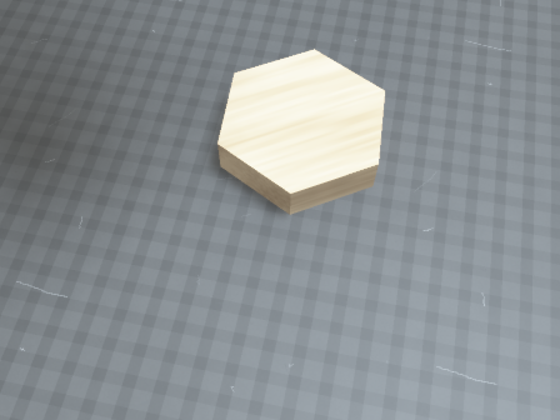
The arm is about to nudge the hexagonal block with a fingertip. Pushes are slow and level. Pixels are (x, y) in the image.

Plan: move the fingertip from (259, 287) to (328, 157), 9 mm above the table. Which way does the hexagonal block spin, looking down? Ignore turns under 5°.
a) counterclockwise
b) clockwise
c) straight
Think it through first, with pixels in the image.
In the image, it goes mostly up.
The center of mass is at (302, 128).
The push's line passes right of the center of mass.
Pushing up, right of the center of mass, turns it counterclockwise.
Answer: a
